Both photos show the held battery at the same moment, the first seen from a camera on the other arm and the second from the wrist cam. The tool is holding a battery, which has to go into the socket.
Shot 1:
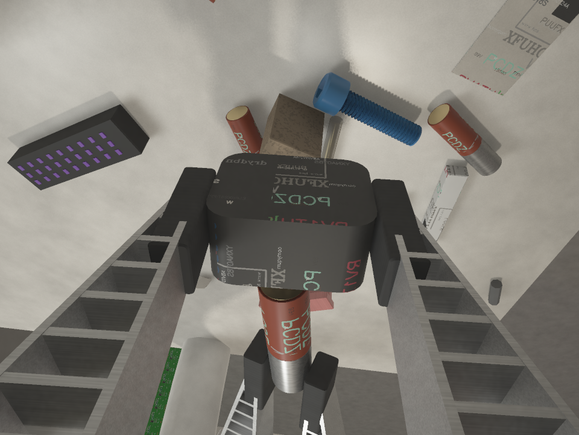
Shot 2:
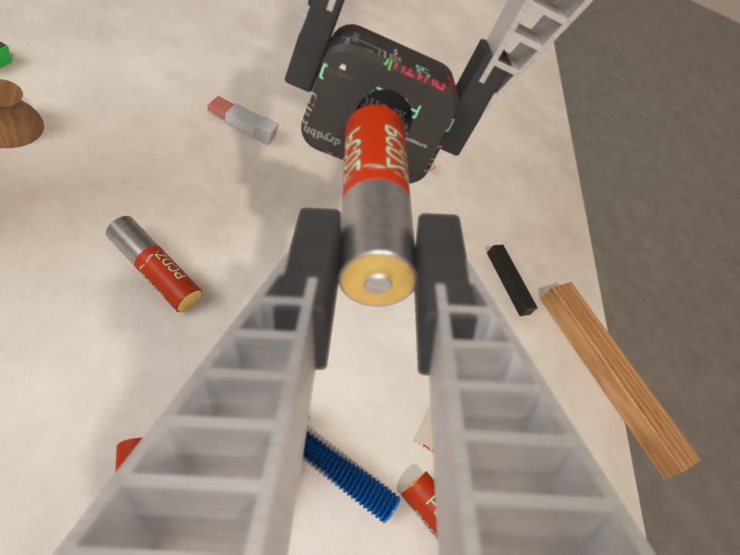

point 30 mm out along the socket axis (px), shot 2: [381, 157]
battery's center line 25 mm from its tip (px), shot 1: [287, 322]
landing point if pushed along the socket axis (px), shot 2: [376, 116]
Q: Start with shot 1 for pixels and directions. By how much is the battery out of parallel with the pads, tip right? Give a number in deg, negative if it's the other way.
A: -3
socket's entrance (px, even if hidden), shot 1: [292, 255]
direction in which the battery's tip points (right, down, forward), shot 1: [-0.05, -0.75, -0.66]
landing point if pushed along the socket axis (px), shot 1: [284, 254]
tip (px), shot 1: [283, 280]
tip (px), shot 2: [374, 131]
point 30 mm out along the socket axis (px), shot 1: [287, 317]
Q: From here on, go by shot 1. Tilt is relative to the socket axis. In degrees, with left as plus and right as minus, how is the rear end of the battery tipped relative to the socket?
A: -6°
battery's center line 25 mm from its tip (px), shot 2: [375, 178]
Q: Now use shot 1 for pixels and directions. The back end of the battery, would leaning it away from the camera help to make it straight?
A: No
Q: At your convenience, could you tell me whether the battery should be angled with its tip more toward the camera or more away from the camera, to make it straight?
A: Away
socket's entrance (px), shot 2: [383, 118]
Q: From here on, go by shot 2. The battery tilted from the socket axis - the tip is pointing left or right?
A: left
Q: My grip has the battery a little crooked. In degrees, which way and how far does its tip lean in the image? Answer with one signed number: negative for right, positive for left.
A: 3°
